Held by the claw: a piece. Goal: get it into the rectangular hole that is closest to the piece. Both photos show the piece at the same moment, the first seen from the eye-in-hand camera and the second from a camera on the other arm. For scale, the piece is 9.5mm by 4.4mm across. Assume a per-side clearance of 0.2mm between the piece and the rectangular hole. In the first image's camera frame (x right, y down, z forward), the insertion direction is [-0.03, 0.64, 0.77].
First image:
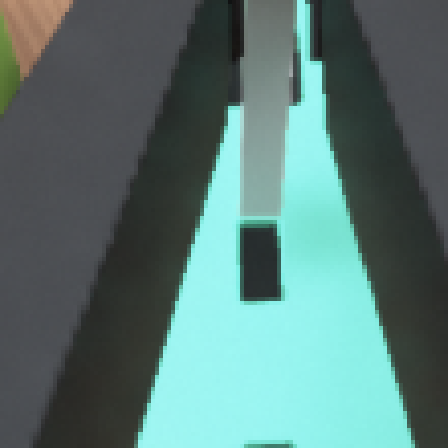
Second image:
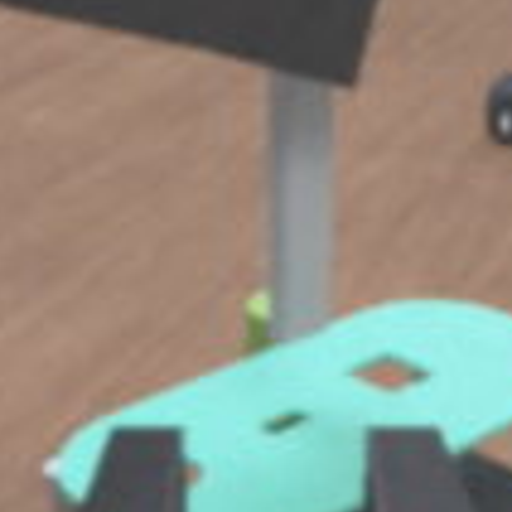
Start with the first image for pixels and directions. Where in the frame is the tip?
(260, 177)
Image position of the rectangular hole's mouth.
(260, 259)
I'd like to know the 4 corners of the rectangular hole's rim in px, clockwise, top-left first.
(237, 219), (279, 218), (283, 300), (240, 302)
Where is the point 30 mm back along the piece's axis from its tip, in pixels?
(268, 21)
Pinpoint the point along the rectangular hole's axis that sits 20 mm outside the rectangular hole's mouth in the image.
(265, 175)
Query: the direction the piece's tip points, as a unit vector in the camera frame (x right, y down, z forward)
[-0.03, 0.64, 0.77]
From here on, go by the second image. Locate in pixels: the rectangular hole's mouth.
(285, 419)
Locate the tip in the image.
(297, 336)
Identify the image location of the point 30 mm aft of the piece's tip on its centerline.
(300, 154)
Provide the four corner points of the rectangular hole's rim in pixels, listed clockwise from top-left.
(254, 424), (296, 405), (316, 415), (274, 434)
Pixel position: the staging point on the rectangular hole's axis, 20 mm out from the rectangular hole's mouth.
(286, 308)
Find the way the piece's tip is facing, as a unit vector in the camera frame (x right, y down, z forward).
[-0.01, 0.85, 0.53]
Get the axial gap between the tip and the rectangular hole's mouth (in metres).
0.014 m
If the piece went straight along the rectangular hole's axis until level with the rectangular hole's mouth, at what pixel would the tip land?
(296, 414)
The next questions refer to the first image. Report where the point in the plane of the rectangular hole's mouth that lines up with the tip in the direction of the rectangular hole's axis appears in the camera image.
(257, 236)
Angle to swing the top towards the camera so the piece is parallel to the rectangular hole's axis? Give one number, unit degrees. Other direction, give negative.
0
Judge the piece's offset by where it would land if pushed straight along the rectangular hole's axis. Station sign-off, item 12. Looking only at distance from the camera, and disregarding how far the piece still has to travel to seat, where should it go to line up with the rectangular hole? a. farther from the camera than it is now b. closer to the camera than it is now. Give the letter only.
b
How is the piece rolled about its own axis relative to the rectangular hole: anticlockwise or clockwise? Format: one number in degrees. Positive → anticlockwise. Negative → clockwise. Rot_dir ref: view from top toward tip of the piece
-3
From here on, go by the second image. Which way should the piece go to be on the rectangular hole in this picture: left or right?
left
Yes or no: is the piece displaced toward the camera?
No
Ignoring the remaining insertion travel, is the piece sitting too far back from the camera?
Yes.
